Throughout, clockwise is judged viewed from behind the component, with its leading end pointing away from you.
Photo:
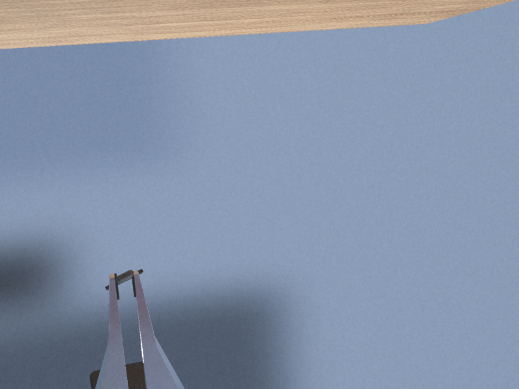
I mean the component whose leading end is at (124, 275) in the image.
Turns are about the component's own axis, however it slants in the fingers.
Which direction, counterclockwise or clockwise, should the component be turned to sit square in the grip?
counterclockwise

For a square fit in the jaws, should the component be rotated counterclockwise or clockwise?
counterclockwise
